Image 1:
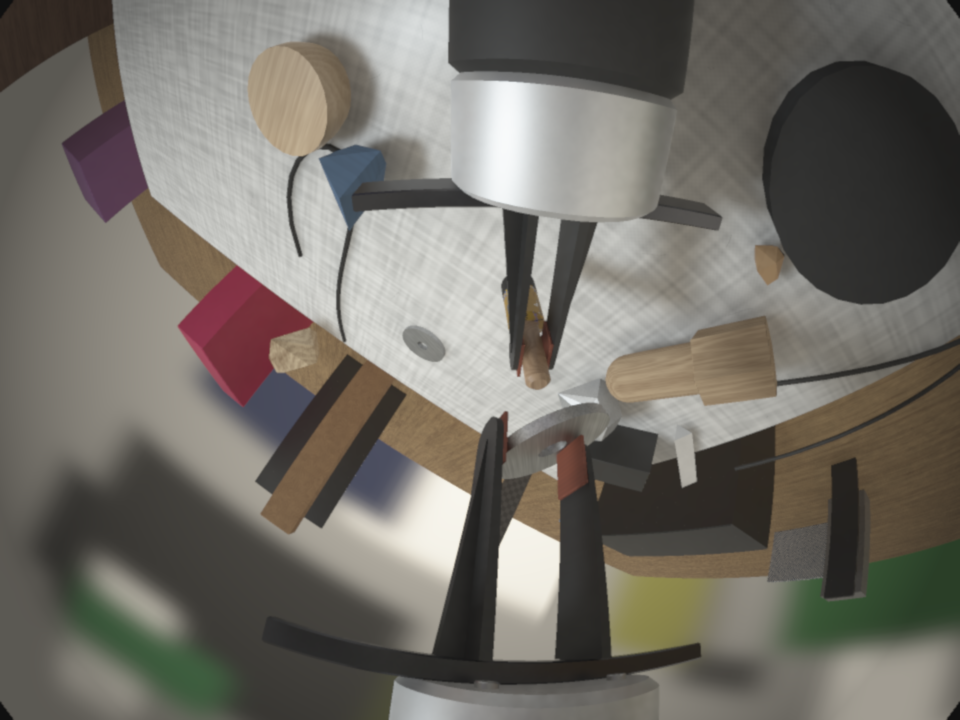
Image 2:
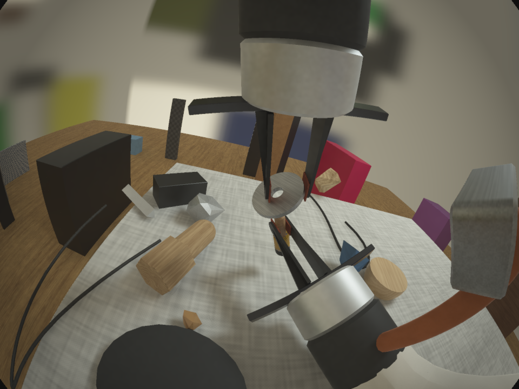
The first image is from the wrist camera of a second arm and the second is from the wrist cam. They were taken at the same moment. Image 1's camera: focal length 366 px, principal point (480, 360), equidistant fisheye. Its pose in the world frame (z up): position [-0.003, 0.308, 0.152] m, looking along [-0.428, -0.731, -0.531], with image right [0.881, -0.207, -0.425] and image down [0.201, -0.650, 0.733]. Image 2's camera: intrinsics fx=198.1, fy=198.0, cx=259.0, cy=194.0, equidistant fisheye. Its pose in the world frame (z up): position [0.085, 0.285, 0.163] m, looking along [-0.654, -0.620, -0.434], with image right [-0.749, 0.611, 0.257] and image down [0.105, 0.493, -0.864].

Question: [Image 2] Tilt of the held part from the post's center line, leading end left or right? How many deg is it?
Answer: Right, 18°

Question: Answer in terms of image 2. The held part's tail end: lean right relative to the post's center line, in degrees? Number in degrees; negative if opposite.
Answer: -18

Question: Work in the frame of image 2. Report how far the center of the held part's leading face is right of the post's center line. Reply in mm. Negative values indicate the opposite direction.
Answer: 1.2

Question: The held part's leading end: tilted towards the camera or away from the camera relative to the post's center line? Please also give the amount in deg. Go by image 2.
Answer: Away, 2°

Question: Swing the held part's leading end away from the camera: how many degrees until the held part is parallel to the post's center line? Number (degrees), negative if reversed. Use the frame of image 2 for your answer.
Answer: -2

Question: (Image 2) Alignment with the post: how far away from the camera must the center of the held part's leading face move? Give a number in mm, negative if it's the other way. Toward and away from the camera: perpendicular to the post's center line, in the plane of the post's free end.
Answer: 0.6

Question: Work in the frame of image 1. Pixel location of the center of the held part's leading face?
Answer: (547, 439)

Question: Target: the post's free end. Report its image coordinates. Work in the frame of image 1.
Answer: (538, 384)

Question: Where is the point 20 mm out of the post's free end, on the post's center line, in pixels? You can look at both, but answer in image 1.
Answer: (547, 429)

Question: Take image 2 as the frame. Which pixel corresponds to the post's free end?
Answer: (279, 214)

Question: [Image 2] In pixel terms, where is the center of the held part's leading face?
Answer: (278, 195)

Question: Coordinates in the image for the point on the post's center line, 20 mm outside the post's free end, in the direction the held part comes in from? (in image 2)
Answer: (277, 199)

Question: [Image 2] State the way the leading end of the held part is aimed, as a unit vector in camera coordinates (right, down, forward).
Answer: [0.43, 0.62, 0.65]

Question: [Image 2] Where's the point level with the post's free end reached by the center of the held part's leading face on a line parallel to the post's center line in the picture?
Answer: (280, 214)

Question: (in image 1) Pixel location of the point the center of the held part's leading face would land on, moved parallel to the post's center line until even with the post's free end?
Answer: (537, 383)
